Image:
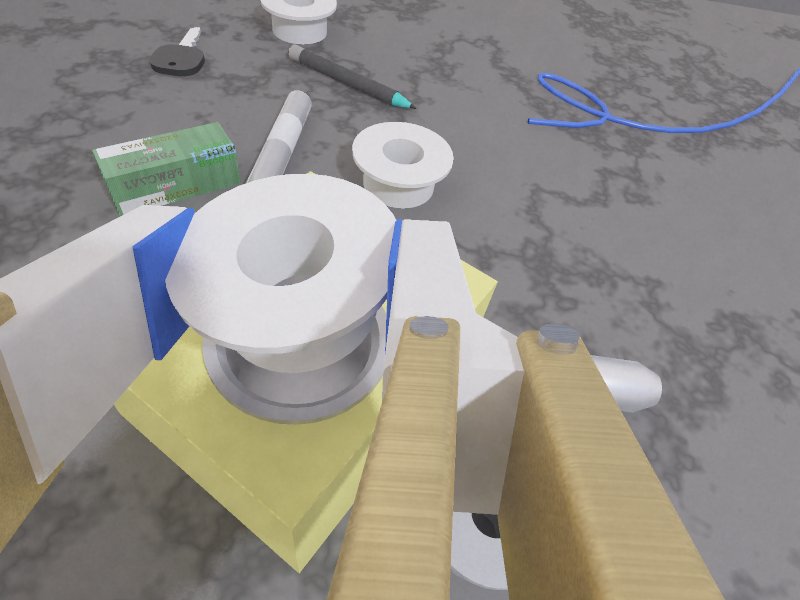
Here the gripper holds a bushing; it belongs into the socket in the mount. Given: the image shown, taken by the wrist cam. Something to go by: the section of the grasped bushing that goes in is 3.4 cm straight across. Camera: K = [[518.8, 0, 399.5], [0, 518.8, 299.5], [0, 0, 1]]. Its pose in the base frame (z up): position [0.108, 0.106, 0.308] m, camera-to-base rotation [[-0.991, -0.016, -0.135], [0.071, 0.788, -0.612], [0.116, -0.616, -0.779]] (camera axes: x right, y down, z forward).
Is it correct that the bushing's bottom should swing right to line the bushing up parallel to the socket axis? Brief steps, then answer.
Bottom at [301, 306]
10 mm back along its center line: [293, 277]
If it were straight, that would be at [300, 277]
The difference has a component of 6.4 px left
At about 4.88 px/mm, that's 6.4 / 4.88 = 1.3 mm
Its back end leans asin(1.3 / 10) = 7° that way, so its bottom points right
So: No
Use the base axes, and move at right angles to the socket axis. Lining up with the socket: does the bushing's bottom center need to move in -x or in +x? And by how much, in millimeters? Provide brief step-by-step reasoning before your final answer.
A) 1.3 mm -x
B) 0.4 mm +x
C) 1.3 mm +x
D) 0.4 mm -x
Move right ≈ -0.8 mm, along [-1.00, -0.09, 0.00]
Move away from the camera ≈ 5.7 mm, along [0.09, -1.00, 0.00]
x: -0.8 × -1.0 + 5.7 × 0.09 = 1.3 mm
So: C
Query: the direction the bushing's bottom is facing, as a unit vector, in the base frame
[-0.13, 0.00, -0.99]
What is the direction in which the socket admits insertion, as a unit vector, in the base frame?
[0.00, 0.00, -1.00]
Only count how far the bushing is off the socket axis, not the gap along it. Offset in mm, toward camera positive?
5.7 mm
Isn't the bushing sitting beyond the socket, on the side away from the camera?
No
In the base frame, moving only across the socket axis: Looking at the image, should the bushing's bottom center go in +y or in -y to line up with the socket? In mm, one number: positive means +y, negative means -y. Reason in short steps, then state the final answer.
Move right ≈ -0.8 mm, along [-1.00, -0.09, 0.00]
Move away from the camera ≈ 5.7 mm, along [0.09, -1.00, 0.00]
y: -0.8 × -0.09 + 5.7 × -1.0 = -5.6 mm
So: -5.6
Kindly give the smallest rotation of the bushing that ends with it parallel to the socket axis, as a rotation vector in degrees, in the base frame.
[0, -8, 0]
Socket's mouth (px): [299, 334]
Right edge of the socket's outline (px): [371, 329]
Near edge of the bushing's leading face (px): [305, 371]
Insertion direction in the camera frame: [-0.12, 0.62, 0.78]
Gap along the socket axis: 19.3 mm
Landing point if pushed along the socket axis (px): [304, 352]
